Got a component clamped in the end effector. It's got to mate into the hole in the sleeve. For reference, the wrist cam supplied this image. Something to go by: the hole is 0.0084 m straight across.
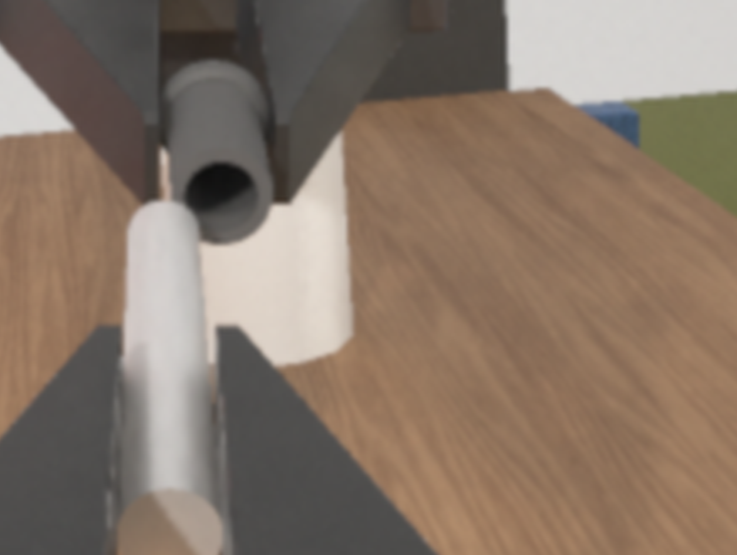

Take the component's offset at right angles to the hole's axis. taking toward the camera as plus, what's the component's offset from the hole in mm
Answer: -2.1 mm
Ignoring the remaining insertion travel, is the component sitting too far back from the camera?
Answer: Yes.
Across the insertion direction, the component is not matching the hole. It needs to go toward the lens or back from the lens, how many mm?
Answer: Toward the lens, 2.1 mm.
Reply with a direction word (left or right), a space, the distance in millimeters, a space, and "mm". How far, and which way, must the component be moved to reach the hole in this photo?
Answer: right 6.5 mm
